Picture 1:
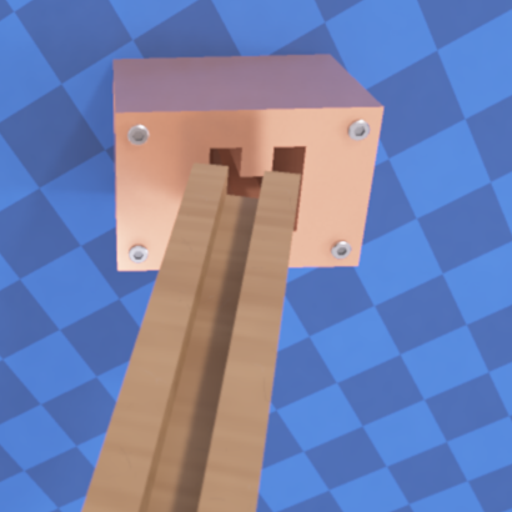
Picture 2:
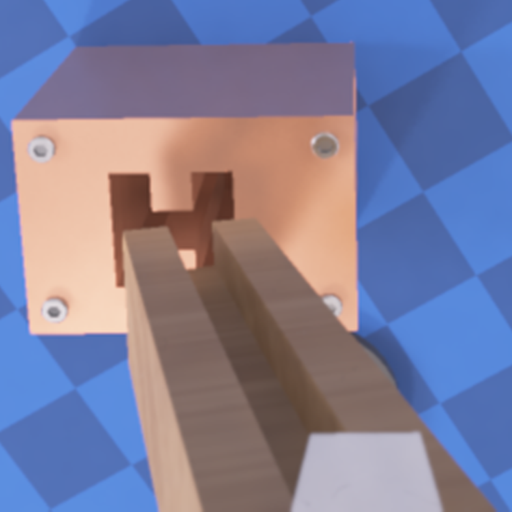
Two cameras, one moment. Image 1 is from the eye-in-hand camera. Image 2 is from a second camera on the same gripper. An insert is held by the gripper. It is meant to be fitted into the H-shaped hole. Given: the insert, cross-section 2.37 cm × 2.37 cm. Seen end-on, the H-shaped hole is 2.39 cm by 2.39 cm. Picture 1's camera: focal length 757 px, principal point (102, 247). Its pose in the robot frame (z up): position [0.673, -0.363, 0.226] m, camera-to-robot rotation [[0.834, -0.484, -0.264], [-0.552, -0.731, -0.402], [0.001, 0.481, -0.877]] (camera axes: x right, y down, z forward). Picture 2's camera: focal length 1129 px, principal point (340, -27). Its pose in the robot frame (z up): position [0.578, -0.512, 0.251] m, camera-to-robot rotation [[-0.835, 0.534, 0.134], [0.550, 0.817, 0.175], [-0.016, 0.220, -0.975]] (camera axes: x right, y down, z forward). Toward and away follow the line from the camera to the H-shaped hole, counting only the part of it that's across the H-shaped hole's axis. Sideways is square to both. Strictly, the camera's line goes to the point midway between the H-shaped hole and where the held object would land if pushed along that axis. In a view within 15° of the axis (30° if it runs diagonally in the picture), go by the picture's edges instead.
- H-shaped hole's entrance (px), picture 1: (254, 191)
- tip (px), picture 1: (242, 210)
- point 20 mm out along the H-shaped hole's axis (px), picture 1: (269, 227)
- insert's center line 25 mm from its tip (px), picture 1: (227, 282)
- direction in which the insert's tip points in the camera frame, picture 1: [0.27, -0.63, 0.73]
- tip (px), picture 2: (192, 290)
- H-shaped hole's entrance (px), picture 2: (173, 230)
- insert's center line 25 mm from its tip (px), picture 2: (213, 335)
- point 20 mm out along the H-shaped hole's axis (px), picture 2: (155, 280)
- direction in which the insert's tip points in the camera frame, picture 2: [-0.25, -0.01, 0.97]
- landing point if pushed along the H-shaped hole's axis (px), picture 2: (206, 245)
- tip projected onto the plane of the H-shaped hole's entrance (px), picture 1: (231, 180)

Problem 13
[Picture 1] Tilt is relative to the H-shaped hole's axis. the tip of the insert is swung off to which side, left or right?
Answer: right

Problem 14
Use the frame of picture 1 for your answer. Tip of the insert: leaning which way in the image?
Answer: Right

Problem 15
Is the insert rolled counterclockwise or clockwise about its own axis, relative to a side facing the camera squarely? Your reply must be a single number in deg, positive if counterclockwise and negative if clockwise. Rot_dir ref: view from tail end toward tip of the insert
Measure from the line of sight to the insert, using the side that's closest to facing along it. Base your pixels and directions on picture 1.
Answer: 6

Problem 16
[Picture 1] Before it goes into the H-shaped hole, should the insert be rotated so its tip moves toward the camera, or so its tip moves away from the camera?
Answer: It should be rotated so its tip moves away from the camera.

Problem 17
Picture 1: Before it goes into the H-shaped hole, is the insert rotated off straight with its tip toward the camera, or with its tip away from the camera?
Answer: It's rotated with its tip toward the camera.

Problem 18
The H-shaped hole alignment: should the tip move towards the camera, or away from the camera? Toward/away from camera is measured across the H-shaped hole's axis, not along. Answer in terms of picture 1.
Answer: away

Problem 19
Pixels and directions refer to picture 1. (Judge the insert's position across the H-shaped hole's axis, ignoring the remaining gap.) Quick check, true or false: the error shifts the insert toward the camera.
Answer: True

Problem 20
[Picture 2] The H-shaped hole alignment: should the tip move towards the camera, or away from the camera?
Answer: towards
